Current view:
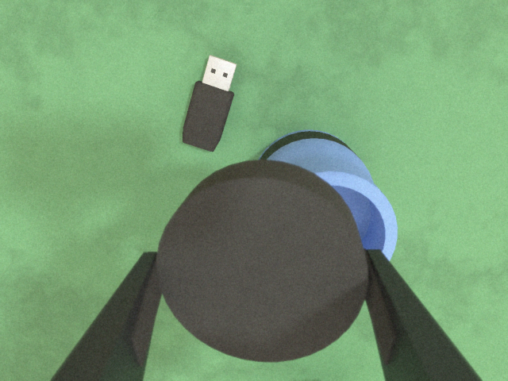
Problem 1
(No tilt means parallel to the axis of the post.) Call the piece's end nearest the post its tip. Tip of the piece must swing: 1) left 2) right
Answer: 1
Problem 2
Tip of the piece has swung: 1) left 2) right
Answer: 2
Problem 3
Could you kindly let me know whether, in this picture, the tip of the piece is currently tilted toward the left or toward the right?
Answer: The tip is tilted toward the right.
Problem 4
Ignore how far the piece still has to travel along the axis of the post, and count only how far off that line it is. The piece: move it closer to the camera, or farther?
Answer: Farther
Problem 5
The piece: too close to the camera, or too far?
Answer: Too close
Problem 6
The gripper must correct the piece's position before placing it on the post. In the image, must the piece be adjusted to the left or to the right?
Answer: To the right
